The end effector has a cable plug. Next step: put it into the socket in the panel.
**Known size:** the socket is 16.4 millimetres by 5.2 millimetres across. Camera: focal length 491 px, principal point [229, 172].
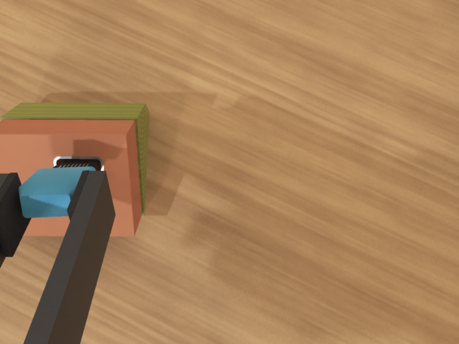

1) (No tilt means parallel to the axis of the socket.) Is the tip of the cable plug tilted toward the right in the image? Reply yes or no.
no

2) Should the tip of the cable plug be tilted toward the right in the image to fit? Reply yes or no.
yes

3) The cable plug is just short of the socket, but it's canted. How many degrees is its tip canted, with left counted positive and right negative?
+1.9°

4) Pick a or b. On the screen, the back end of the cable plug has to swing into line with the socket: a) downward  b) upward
a

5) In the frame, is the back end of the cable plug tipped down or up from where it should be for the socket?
up

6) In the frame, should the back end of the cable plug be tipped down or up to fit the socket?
down

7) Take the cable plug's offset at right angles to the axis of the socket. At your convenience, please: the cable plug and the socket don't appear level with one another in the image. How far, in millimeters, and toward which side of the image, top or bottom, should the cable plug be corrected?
Toward the top, 0.9 mm
